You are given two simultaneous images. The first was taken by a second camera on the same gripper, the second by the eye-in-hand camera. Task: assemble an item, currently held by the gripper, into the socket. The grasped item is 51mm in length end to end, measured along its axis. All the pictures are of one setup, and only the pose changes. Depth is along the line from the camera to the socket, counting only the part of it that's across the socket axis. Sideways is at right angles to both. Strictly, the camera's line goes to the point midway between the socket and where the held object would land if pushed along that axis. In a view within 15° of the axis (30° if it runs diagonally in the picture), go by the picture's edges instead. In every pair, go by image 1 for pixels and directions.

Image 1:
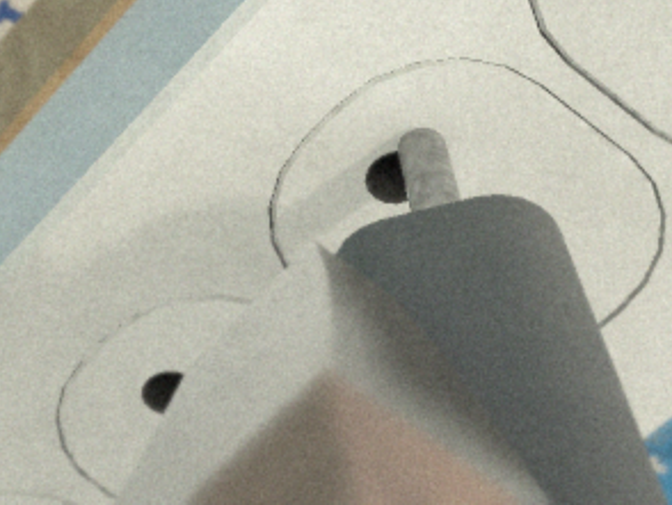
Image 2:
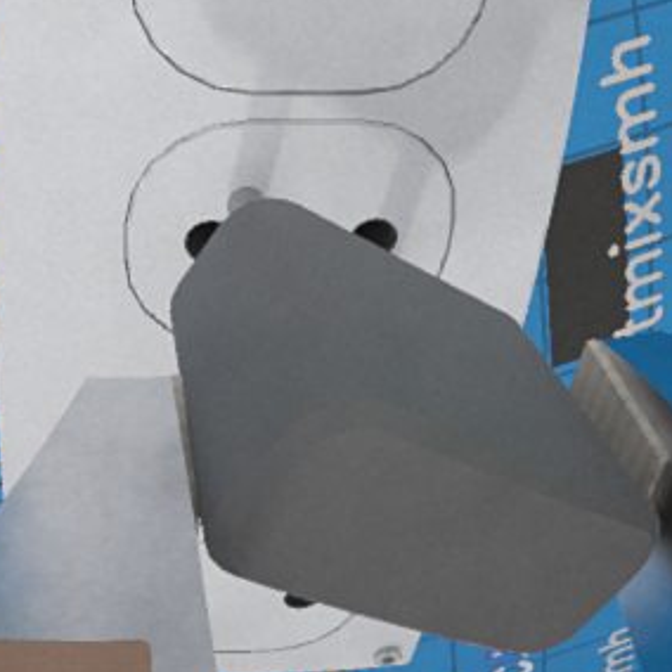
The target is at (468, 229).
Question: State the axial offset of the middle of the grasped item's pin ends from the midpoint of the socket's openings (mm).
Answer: 0.3

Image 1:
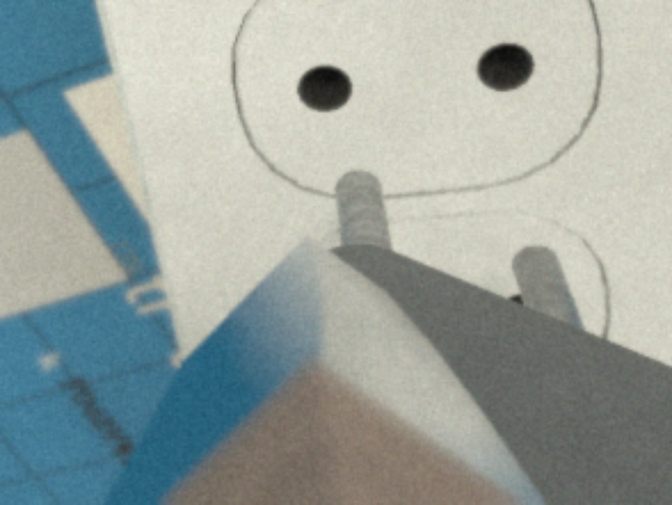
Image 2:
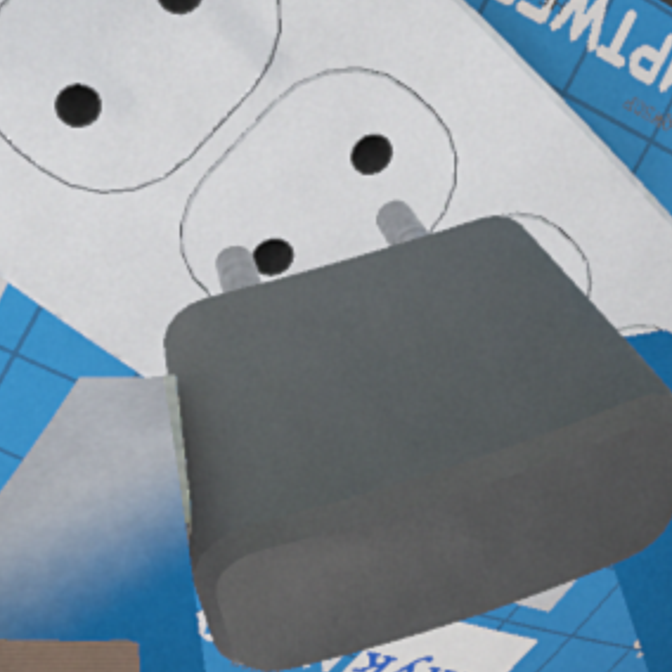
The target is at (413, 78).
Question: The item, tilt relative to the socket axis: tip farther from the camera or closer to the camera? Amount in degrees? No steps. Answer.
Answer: 0°
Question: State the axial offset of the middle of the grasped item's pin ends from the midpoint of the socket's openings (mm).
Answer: 16.3

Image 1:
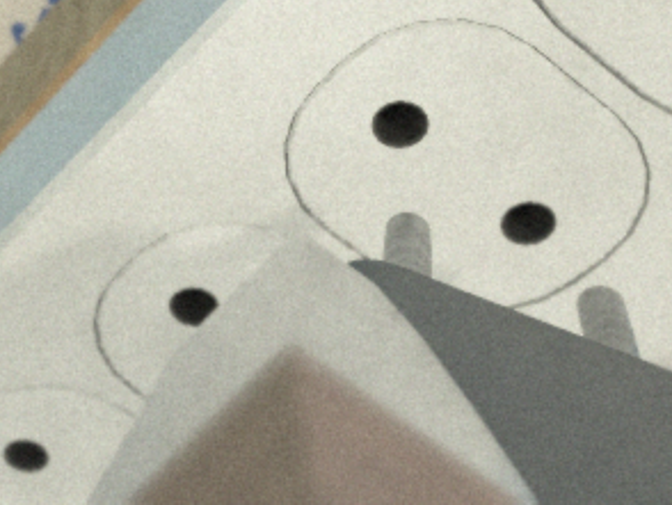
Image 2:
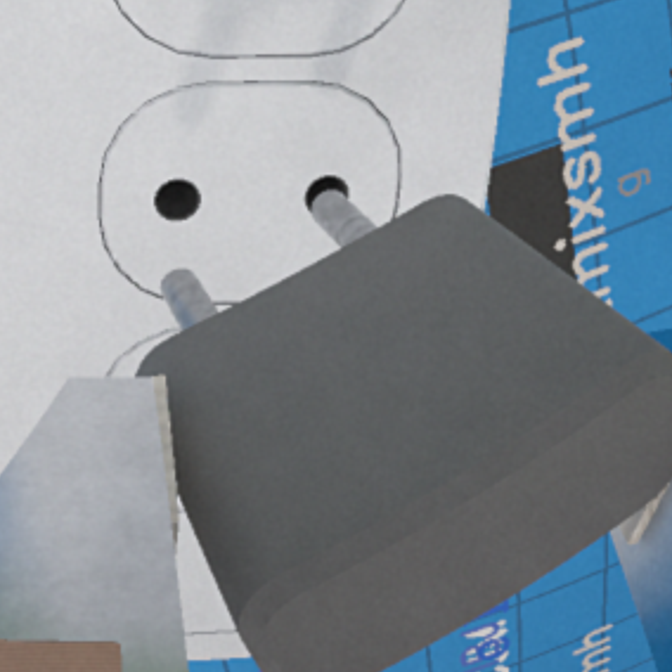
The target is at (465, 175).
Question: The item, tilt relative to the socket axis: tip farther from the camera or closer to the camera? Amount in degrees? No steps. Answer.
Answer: 9° farther
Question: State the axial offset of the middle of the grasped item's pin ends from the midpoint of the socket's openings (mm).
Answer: 12.5

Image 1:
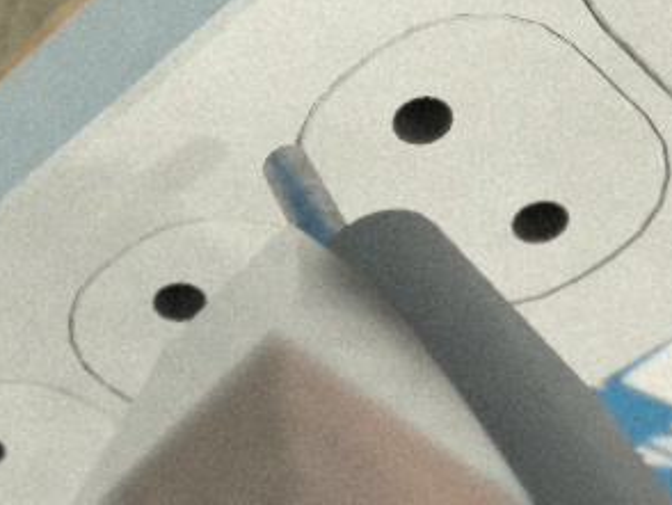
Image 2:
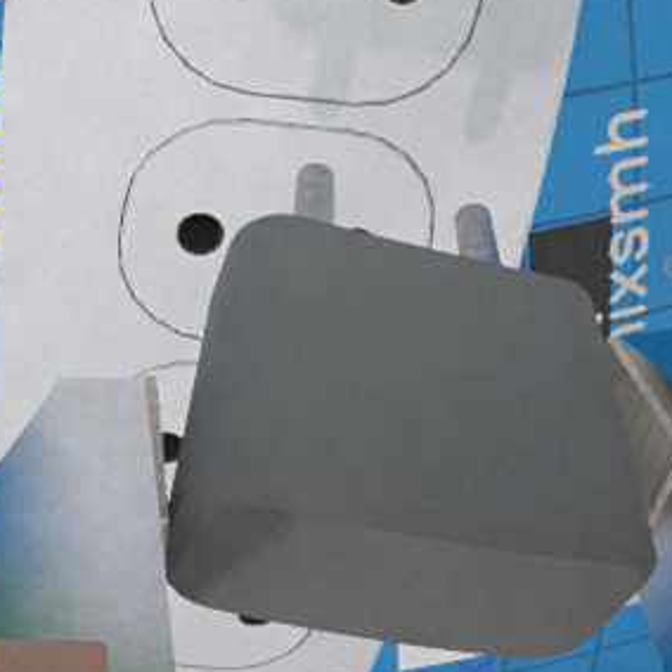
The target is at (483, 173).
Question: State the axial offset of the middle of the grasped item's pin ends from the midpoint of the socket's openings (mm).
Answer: 6.9

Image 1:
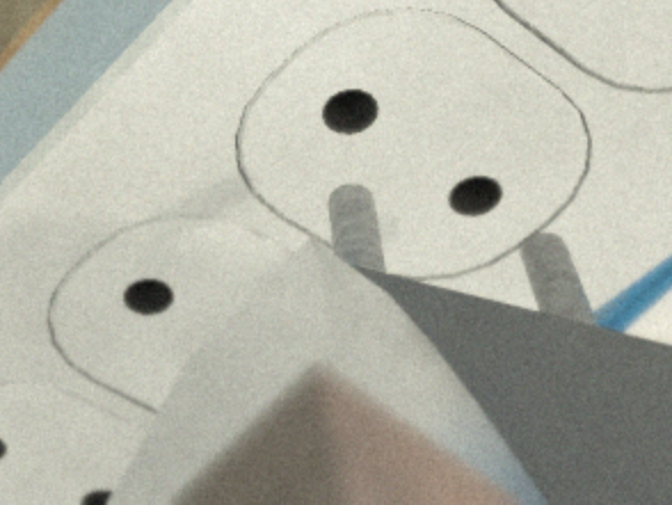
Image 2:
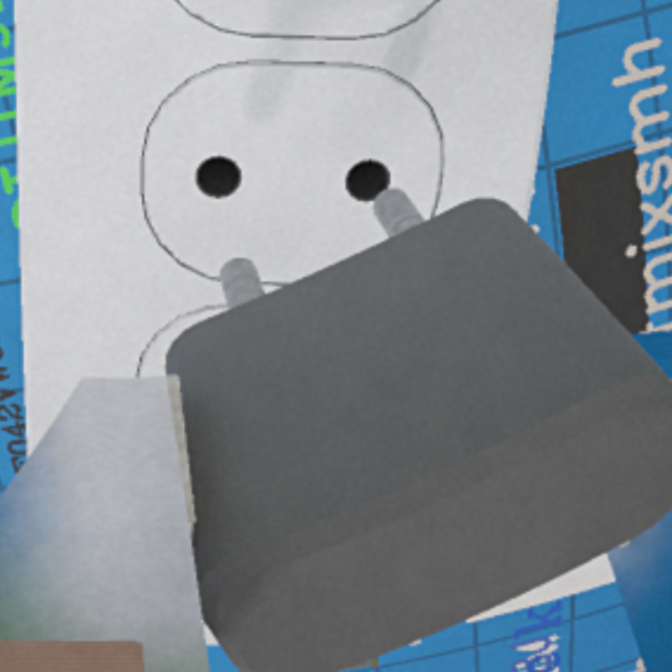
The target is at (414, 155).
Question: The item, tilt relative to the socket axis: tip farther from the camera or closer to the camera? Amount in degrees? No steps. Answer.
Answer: 7° farther
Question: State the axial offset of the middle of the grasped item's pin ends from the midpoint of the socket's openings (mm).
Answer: 12.8
